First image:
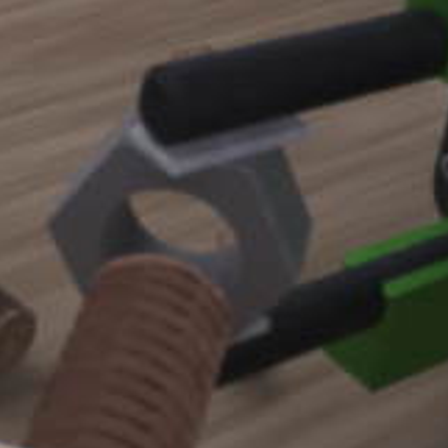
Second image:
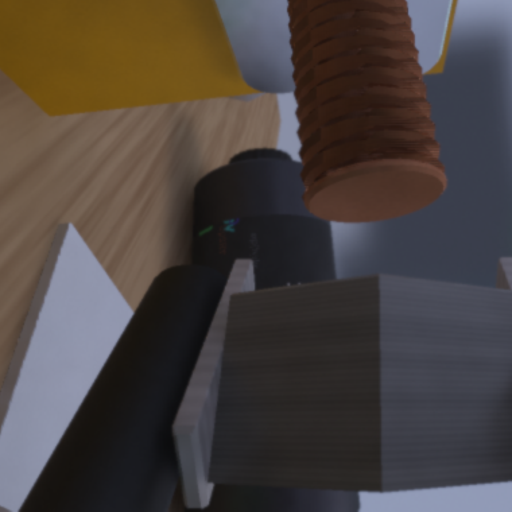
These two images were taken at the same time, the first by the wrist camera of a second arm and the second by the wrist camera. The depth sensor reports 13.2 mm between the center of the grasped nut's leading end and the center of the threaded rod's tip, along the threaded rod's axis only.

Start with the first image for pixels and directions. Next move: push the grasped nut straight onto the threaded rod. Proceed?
No. Tilt the grasped nut's tail end 7.7 degrees towards the camera, pivoting on its leading end. Move the grasped nut 0.15 cm right and 0.22 cm towards the camera. Then slide it straight on.
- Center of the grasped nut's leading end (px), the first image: (168,253)
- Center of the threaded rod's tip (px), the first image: (160,308)
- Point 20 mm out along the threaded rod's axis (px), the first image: (194,216)
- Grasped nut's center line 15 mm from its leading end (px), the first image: (190,200)
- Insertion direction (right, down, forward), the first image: [-0.29, 0.55, -0.78]
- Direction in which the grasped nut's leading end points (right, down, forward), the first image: [-0.27, 0.44, -0.85]
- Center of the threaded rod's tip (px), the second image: (376,199)
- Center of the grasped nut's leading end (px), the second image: (376,307)
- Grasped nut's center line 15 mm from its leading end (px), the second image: (377,450)
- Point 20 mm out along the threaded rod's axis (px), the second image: (401,362)
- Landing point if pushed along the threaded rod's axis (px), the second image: (362,206)
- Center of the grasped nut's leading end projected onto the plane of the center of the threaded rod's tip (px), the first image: (145,315)
